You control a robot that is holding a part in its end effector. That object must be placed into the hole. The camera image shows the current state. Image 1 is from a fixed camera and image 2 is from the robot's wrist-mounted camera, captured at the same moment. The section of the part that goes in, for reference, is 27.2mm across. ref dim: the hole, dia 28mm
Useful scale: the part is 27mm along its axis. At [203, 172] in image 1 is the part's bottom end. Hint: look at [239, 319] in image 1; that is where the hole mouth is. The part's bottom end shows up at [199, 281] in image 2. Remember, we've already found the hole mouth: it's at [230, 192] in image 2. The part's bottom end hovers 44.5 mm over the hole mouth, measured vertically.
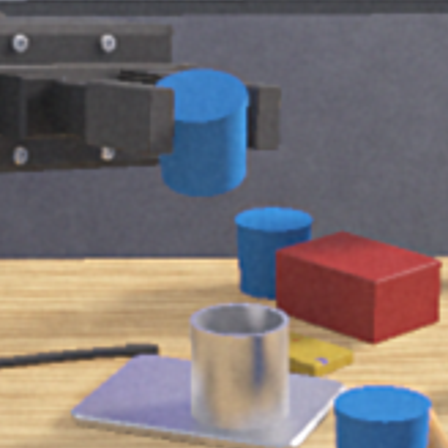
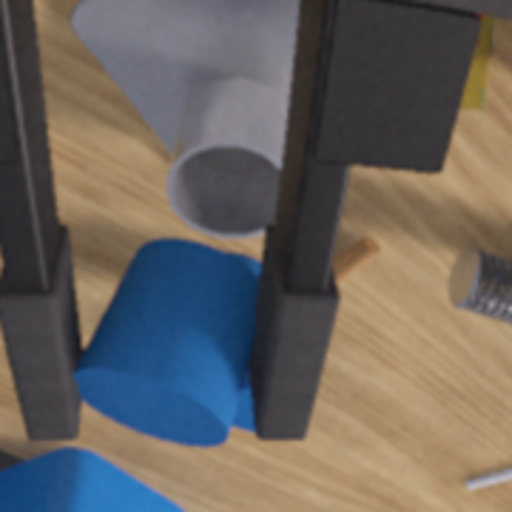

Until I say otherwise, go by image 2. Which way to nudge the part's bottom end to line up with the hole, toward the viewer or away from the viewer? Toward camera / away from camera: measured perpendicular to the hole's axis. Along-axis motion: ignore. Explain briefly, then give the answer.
Image 2: leading end at [199, 281], hole at [230, 192]
Image 1: leading end at [203, 172], hole at [239, 319]
Let g be the gap along the axis, d the offset away from image 2's camera, and s the offset to the right in image 2
s ≈ -4.2 mm
In image 2 it looks 17.0 mm out along the axis: 0.62 g + 0.79 d + 0.02 s = 17.0
In image 1 it looks 44.7 mm out along the axis: 0.94 g - 0.27 d + 0.2 s = 44.7
Solving: g = 44.6 mm, d = -13.4 mm
So: Away

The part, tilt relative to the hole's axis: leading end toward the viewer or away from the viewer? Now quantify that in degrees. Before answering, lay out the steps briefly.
If it were straight, the part would be seen about 46° from end-on
It's seen about 60° from end-on
Its tail end leans 60 - 46 = 14° away from the viewer, so its leading end points toward the viewer
So: 14 degrees toward
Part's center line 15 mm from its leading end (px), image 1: [200, 130]
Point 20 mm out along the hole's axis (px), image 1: [239, 258]
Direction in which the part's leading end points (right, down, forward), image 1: [0.02, 0.70, 0.71]
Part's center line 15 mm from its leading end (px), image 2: [172, 349]
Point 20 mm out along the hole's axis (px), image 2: [224, 247]
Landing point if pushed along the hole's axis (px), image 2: [217, 147]
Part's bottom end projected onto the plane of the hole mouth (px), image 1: [204, 310]

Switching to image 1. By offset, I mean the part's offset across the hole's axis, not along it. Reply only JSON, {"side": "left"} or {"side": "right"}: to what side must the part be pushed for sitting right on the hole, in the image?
{"side": "right"}

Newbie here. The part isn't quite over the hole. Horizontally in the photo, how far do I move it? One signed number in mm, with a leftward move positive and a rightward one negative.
-11.0 mm
